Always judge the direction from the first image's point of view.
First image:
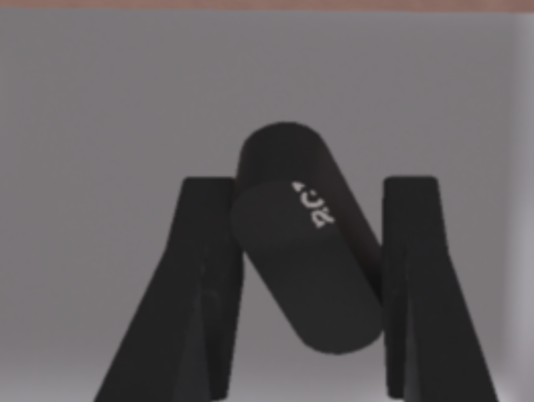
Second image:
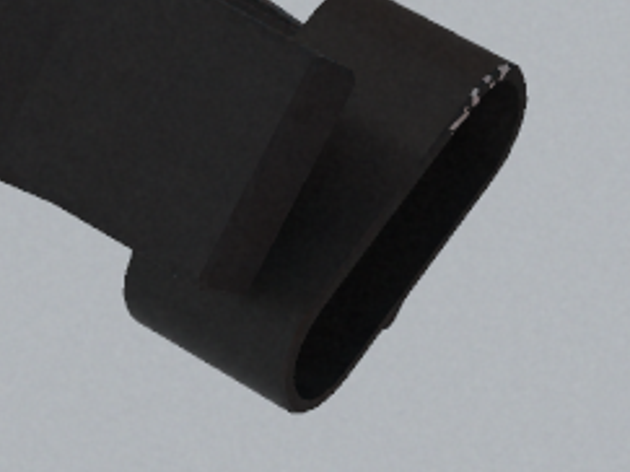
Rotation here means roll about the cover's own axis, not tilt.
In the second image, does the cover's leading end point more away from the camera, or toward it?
Toward

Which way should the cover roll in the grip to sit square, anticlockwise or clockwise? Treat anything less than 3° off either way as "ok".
Clockwise
